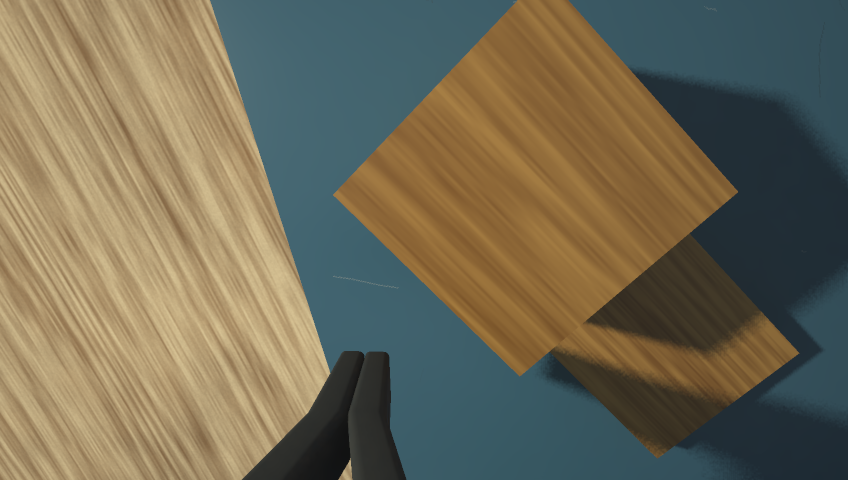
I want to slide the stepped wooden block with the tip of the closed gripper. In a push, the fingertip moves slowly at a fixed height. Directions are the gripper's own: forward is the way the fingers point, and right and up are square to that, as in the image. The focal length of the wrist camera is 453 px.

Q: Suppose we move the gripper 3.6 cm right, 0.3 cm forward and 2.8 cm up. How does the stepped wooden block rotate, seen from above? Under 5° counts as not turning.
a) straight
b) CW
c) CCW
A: a

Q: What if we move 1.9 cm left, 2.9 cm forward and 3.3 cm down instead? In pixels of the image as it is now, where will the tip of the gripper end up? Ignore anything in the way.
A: [327, 405]

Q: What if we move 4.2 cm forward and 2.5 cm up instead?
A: [385, 221]
